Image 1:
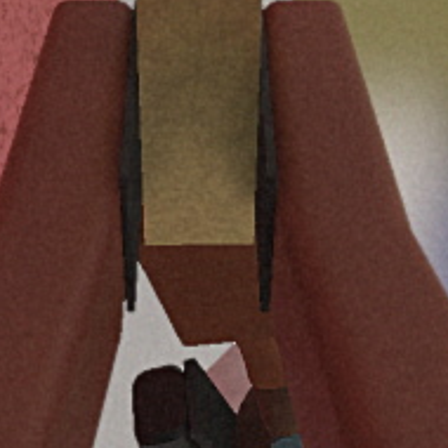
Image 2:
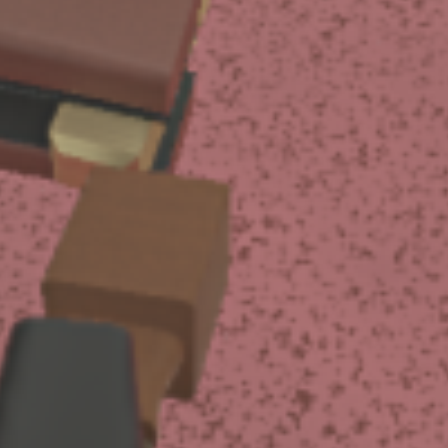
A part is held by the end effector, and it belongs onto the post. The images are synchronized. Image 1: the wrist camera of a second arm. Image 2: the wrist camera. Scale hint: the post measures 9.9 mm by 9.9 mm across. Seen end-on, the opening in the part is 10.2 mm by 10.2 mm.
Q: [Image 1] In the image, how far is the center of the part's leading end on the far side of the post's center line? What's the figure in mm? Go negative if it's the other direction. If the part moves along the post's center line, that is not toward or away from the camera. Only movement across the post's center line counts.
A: +9
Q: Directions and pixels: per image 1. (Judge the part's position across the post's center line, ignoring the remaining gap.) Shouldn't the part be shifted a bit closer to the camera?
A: Yes
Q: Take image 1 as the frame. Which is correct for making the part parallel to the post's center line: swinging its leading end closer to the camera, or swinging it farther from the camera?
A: Farther
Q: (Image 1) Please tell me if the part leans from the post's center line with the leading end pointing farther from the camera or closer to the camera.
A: Closer
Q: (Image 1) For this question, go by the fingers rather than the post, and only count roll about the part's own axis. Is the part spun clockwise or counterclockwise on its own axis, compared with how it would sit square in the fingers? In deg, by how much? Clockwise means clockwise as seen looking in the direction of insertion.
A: 9° counterclockwise
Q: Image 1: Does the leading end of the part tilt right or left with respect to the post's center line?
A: Left
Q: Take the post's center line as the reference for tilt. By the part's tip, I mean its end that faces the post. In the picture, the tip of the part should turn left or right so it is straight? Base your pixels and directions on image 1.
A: right
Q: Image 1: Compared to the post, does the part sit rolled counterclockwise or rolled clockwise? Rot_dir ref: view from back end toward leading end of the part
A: Counterclockwise
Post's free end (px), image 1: (198, 217)
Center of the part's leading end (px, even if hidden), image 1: (202, 180)
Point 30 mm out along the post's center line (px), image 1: (198, 419)
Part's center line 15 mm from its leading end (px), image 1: (243, 274)
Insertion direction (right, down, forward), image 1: [0.00, -0.86, -0.52]
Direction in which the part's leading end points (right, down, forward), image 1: [-0.31, -0.80, -0.52]
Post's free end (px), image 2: (91, 177)
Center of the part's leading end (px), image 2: (162, 224)
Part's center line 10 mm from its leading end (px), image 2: (138, 290)
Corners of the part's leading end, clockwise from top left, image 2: (90, 162), (231, 180), (229, 283), (100, 263)
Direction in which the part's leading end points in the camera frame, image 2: [0.28, -0.77, 0.57]
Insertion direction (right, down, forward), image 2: [0.31, -0.90, 0.29]
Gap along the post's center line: 3 mm
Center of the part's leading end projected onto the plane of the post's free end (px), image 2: (171, 197)
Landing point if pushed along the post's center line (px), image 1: (202, 155)
